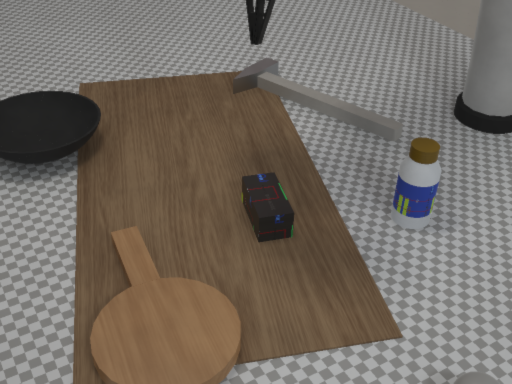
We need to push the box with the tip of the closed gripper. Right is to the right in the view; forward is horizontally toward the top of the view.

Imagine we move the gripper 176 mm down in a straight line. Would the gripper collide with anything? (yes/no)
yes
